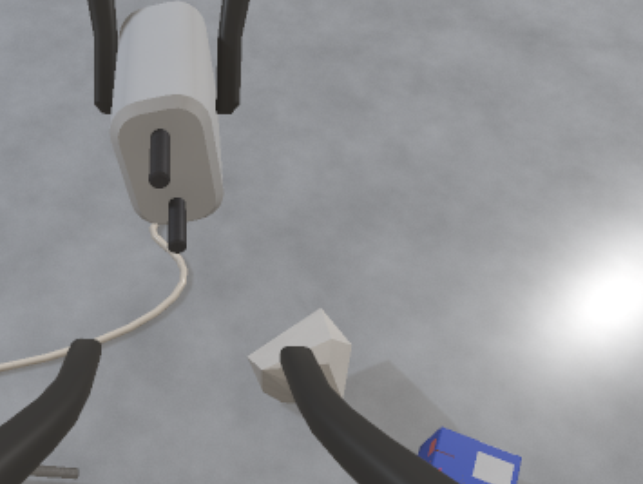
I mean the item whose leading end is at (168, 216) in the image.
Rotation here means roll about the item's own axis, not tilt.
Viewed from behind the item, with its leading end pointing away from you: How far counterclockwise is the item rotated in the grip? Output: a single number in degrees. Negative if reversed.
-12.8
